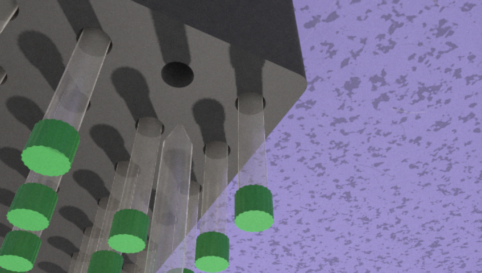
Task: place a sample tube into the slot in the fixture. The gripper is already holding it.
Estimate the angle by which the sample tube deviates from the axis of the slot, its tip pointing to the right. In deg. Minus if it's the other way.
-1
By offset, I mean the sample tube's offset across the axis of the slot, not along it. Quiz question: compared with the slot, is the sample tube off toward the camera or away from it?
Away from it
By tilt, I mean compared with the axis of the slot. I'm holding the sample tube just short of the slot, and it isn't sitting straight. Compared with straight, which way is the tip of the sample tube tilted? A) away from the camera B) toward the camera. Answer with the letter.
A
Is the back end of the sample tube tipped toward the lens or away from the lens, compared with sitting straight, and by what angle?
Toward the lens, 2°
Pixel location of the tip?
[179, 127]
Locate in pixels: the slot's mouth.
[177, 75]
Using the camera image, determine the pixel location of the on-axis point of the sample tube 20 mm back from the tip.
[174, 180]
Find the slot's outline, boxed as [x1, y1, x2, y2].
[160, 61, 194, 87]
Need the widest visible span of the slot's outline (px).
33 px
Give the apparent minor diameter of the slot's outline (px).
26 px
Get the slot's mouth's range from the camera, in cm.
13.7 cm
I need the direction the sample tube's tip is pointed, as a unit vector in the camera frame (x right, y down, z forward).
[-0.03, -0.70, 0.71]
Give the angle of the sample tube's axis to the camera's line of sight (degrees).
44°
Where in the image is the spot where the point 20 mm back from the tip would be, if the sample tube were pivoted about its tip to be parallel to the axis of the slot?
[172, 181]
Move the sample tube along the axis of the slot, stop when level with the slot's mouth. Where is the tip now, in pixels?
[184, 88]
